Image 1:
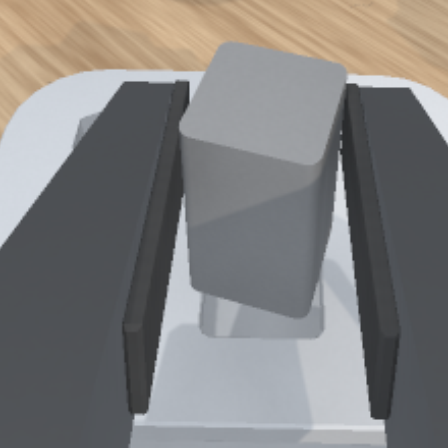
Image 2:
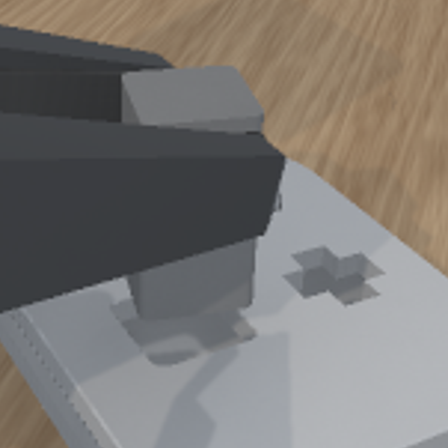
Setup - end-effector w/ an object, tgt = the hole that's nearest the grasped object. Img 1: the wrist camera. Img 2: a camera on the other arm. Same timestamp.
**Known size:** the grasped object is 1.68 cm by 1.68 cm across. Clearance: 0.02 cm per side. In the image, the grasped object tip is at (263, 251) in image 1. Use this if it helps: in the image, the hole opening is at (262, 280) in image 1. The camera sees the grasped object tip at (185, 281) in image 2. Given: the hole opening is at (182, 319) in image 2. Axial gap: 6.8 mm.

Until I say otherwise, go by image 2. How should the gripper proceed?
Turn the object 15° counterclockwise, as seen from its rear end. Then push it straight in.
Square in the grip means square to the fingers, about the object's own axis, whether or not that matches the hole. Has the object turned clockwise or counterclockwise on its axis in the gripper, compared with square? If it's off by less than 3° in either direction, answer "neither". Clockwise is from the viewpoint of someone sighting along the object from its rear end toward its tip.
clockwise
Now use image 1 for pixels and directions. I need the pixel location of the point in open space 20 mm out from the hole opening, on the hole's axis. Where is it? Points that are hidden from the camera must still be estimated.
(264, 189)
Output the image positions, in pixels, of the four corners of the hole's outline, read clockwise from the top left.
(208, 229), (319, 231), (323, 338), (198, 335)
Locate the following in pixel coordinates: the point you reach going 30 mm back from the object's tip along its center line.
(266, 101)
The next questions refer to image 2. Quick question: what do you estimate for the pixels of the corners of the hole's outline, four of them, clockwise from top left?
(106, 304), (204, 276), (261, 335), (158, 368)
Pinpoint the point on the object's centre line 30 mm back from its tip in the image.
(190, 97)
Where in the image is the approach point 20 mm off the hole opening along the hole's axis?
(189, 203)
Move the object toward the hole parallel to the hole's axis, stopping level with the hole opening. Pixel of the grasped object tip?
(183, 319)
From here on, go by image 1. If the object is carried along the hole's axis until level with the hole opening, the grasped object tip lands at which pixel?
(262, 280)
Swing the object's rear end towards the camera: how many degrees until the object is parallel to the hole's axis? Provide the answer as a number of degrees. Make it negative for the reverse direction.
-1
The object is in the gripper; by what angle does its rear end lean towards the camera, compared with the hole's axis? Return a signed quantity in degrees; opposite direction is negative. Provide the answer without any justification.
+1
